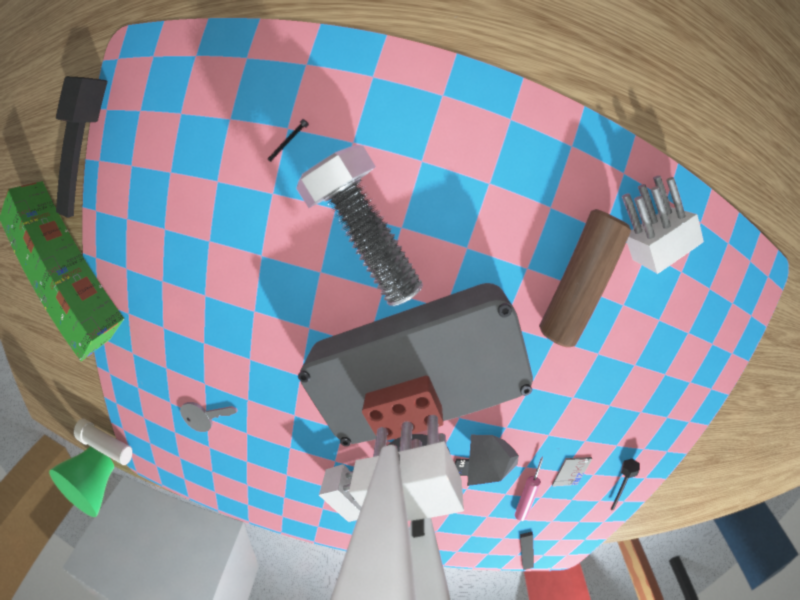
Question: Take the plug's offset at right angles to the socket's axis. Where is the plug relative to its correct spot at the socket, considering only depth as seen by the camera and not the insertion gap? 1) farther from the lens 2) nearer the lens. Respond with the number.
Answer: 2
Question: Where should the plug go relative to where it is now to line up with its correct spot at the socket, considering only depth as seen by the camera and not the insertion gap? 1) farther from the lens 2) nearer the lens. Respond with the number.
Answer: 1
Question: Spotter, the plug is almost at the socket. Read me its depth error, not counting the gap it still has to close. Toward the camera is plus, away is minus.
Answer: +2 mm
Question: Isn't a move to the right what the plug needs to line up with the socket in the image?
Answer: No
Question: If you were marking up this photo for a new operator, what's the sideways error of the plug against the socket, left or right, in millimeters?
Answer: Right, 4 mm
